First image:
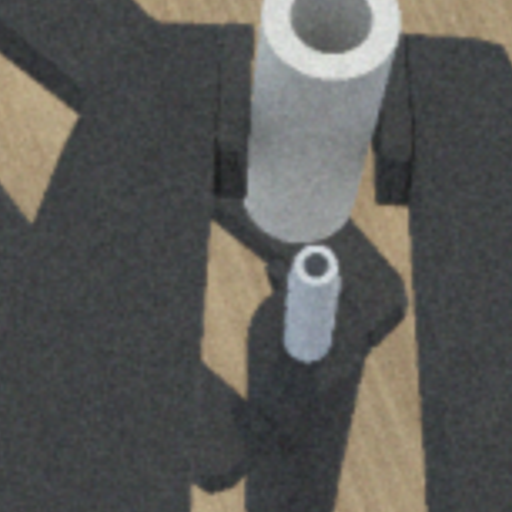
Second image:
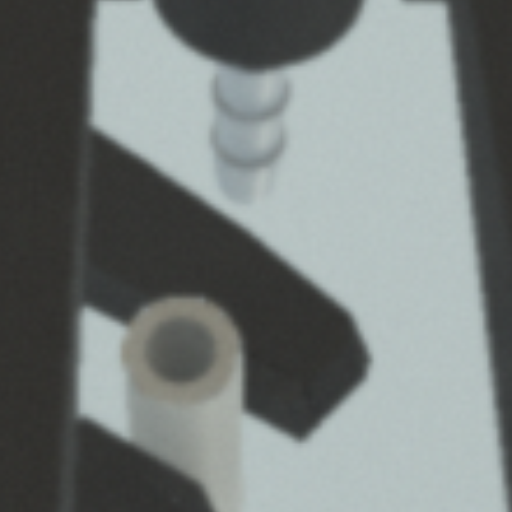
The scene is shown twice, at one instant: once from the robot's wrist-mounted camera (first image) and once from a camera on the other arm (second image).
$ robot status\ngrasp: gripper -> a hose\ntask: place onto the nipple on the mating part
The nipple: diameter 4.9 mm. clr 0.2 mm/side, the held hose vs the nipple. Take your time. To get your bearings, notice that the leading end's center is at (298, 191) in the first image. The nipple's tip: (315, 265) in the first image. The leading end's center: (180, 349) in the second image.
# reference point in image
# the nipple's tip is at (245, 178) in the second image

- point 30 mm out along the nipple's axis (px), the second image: (233, 388)
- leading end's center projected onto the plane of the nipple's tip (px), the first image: (290, 299)
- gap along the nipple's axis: 25.2 mm
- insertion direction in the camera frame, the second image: [0.02, -0.63, -0.78]
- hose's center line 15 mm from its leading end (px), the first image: (314, 106)
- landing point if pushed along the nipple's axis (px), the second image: (184, 169)
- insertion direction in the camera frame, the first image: [-0.03, 0.43, 0.90]
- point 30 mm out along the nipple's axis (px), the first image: (331, 127)
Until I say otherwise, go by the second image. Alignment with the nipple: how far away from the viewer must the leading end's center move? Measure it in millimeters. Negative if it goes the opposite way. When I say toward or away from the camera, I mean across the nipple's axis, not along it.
-0.5
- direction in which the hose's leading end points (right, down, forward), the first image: [-0.08, 0.44, 0.89]
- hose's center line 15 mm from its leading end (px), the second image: (186, 434)
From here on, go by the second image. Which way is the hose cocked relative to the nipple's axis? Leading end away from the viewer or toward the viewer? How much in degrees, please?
toward, 1°
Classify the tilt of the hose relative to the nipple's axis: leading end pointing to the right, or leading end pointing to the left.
left
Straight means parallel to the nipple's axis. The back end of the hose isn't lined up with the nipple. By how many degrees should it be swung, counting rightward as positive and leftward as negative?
-2°
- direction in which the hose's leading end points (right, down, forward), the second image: [-0.02, -0.61, -0.80]
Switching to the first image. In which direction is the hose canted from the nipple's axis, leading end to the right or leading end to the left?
left
